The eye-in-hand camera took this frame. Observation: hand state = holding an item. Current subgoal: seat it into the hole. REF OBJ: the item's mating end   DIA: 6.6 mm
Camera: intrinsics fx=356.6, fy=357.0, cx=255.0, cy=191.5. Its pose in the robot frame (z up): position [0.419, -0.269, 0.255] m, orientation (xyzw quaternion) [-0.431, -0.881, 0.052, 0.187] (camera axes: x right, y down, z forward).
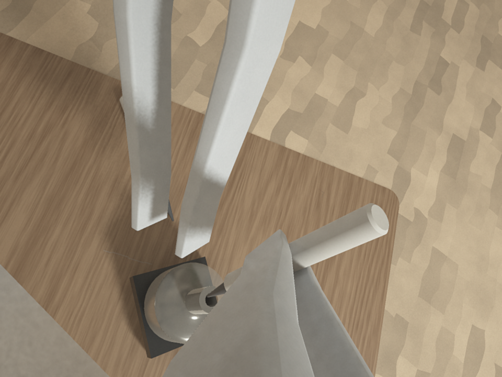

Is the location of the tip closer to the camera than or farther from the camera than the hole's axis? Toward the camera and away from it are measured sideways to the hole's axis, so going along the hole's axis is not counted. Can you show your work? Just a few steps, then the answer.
Tip at x=207, y=295, hole at x=211, y=299
Gap along the axis ≈ 9.2 mm
Pushed straight in, it lands at x=200, y=297
Its miss has a component of 10.5 px closer to the camera
Scale that way ≈ 1.86 px/mm
Offset = 10.5 / 1.86 = 5.6 mm
=> Closer
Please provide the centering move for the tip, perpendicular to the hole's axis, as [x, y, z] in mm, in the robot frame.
[-2.2, 5.4, -1.2]
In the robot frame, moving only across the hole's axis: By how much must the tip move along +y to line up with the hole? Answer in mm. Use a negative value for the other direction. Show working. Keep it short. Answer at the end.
Move down in the image ≈ 2.0 mm, along [0.73, 0.68, 0.04]
Move farther from the camera ≈ 5.6 mm, along [-0.65, 0.72, -0.23]
y: 2.0 × 0.68 + 5.6 × 0.72 = 5.4 mm
=> +5.4
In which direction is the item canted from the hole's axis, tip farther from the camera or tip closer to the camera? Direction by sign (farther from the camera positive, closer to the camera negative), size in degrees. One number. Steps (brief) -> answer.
Tip at x=207, y=295
50 mm back along its center line: x=276, y=264
If it were straight, that would be at x=260, y=287
The difference has a component of 21.1 px farther from the camera
At about 2.25 px/mm, that's 21.1 / 2.25 = 9.4 mm
Its rear end leans asin(9.4 / 50) = 11° that way, so its tip points closer to the camera
=> -11
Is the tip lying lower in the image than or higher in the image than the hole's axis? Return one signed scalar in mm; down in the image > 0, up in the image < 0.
-2.0
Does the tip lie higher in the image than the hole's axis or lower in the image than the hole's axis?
Higher
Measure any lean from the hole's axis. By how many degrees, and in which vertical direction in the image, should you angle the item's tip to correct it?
9° up
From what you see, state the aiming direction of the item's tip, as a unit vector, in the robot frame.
[0.42, -0.17, -0.89]
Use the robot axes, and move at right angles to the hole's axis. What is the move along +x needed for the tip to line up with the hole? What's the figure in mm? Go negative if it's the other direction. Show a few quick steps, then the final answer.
Move down in the image ≈ 2.0 mm, along [0.73, 0.68, 0.04]
Move farther from the camera ≈ 5.6 mm, along [-0.65, 0.72, -0.23]
x: 2.0 × 0.73 + 5.6 × -0.65 = -2.2 mm
=> -2.2
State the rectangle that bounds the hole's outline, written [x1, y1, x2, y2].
[205, 292, 217, 306]
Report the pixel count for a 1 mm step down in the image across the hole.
2.1
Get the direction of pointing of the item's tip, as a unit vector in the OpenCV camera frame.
[-0.62, 0.43, 0.66]
